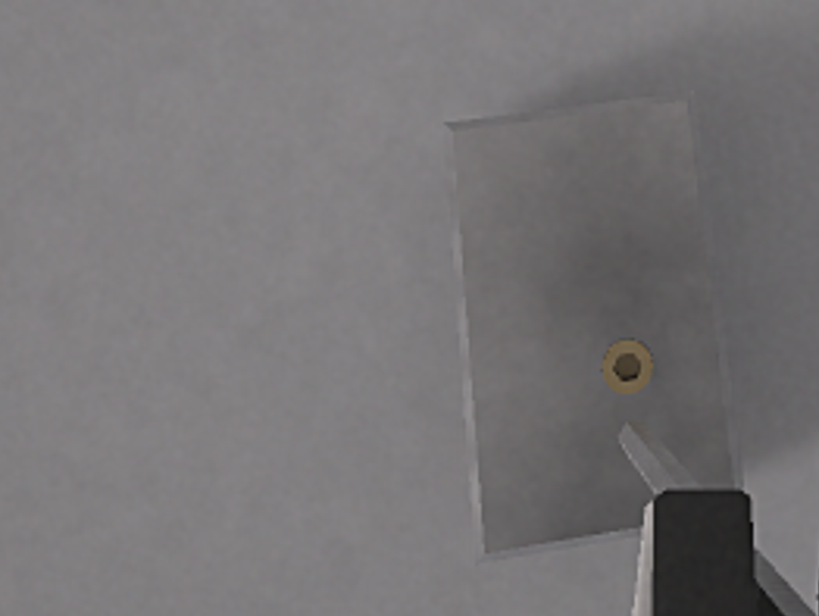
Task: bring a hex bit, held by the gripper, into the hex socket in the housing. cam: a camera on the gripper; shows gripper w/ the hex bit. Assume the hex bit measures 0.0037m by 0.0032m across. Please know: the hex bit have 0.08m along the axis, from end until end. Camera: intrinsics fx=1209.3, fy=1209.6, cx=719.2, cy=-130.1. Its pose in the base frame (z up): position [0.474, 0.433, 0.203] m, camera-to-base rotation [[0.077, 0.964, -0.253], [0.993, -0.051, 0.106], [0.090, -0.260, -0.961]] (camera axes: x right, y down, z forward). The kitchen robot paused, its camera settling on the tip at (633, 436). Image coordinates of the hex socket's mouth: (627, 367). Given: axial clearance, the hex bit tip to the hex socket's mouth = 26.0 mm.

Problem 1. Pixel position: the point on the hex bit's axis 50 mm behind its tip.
(725, 551)
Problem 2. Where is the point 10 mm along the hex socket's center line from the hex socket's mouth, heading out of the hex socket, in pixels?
(628, 377)
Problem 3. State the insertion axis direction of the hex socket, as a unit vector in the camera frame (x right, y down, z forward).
[-0.09, 0.26, 0.96]
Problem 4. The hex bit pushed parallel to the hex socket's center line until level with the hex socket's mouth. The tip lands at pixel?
(629, 400)
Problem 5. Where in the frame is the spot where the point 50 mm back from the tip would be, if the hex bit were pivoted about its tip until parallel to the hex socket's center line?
(647, 563)
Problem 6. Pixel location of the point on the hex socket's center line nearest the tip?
(631, 397)
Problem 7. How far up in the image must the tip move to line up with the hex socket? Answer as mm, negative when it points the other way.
4.2
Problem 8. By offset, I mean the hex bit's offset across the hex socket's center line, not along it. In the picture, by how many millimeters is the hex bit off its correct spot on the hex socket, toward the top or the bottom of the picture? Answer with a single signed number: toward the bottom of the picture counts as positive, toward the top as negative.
+4.2 mm
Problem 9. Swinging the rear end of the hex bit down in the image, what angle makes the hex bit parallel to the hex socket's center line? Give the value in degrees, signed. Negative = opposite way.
0.6
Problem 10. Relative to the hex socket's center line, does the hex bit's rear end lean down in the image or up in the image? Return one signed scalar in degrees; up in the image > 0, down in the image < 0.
0.6
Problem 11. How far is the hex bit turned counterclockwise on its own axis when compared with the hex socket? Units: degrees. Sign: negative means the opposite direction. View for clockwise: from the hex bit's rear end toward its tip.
-7.4
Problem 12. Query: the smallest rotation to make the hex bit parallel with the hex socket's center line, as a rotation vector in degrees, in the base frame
[7, 0, 0]
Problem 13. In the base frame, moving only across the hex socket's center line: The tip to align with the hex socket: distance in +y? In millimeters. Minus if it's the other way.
0.0
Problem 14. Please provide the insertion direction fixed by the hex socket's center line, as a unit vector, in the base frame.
[0.00, 0.00, -1.00]
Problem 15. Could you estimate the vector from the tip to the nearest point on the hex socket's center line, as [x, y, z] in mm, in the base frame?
[-4.2, 0.0, 0.0]
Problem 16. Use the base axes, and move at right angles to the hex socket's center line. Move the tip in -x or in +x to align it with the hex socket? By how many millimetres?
-x, 4.2 mm
